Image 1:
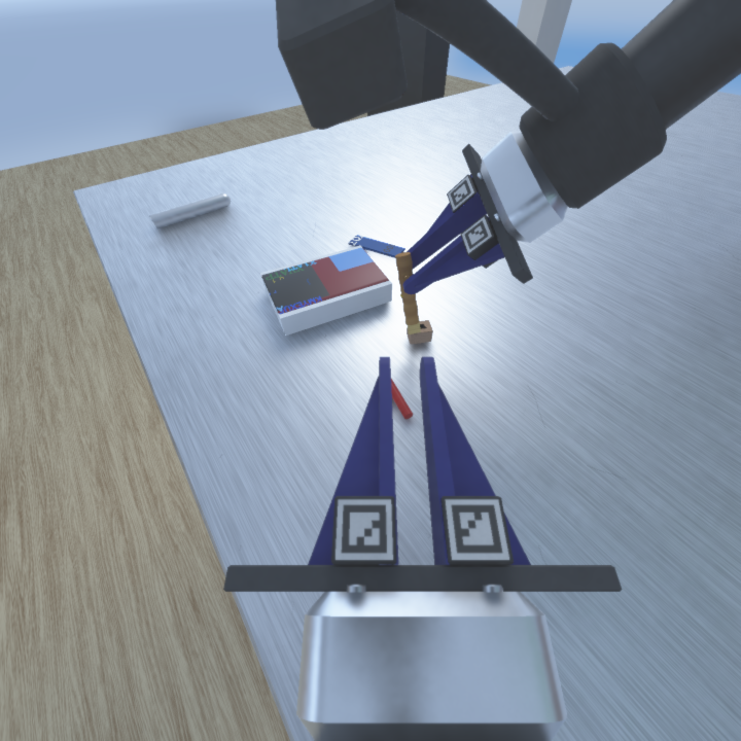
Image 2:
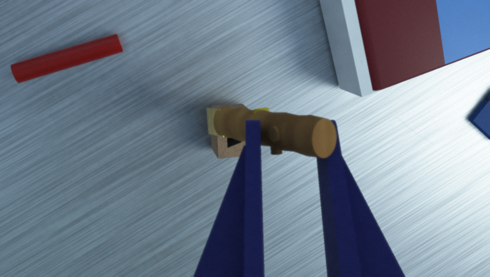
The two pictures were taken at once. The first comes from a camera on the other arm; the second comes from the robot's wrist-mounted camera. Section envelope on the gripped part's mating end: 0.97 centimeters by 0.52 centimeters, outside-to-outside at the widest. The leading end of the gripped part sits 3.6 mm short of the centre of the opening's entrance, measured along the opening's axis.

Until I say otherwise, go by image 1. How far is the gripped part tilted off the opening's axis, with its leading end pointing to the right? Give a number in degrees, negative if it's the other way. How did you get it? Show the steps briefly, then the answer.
Leading end at (413, 332)
50 mm back along its center line: (404, 269)
If it were straight, that would be at (419, 278)
The difference has a component of 15.6 px to the left
At about 1.47 px/mm, that's 15.6 / 1.47 = 10.6 mm
Its rear end leans asin(10.6 / 50) = 12° that way, so its leading end points to the right
Final answer: 12
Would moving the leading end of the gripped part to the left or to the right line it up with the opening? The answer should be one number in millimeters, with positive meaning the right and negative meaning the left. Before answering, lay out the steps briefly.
Leading end at (413, 332), opening at (420, 326)
Gap along the axis ≈ 3.6 mm
Pushed straight in, it lands at (413, 335)
Its miss has a component of 5.5 px to the left
Scale that way ≈ 1.26 px/mm
Offset = 5.5 / 1.26 = 4.4 mm
Final answer: 4.4
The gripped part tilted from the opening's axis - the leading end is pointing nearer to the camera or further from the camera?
nearer
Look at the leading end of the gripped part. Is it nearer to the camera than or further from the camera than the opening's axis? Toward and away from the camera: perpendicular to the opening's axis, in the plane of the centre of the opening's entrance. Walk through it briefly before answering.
Image 1: leading end at (413, 332), opening at (420, 326)
Image 2: leading end at (213, 119), opening at (234, 134)
Let g be the gap along the axis, d the offset away from image 1's camera, and s the offset to the right in image 1
s ≈ -4.4 mm
In image 1 it looks -4.6 mm out along the axis: 0.73 g + 0.68 d + 0.01 s = -4.6
In image 2 it looks -2.3 mm across the axis (right is positive): 0.56 d - 0.83 s = -2.3
Solving: g = 3.7 mm, d = -10.6 mm
Final answer: nearer
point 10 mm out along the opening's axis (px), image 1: (421, 317)
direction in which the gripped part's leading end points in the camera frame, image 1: [0.19, 0.81, 0.55]
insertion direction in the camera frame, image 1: [0.03, 0.63, 0.77]
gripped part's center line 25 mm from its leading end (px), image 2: (249, 125)
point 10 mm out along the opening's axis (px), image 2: (240, 141)
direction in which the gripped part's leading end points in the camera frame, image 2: [-0.52, -0.11, 0.84]
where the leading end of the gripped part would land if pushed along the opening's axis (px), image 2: (211, 117)
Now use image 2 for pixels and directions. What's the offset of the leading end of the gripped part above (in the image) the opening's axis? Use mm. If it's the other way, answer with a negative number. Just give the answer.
7.3
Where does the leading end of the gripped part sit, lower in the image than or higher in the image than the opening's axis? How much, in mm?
higher, 7.3 mm
